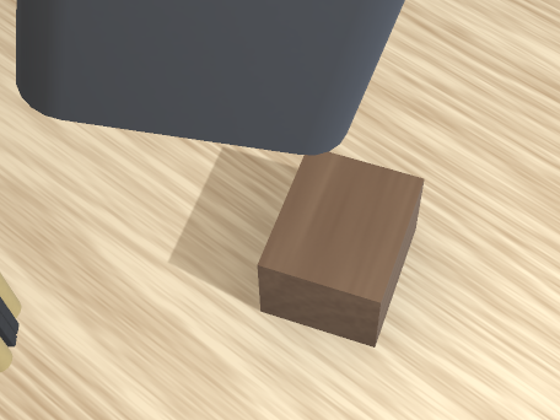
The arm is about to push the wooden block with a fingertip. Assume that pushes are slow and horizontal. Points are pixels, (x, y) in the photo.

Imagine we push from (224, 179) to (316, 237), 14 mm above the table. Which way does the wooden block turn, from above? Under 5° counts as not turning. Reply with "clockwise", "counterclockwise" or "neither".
neither
